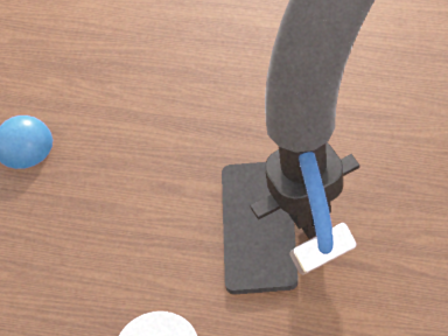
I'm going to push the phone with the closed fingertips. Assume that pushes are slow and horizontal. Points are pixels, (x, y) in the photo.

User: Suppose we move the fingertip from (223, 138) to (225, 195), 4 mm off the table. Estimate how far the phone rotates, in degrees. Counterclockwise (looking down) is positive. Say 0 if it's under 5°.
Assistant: 12
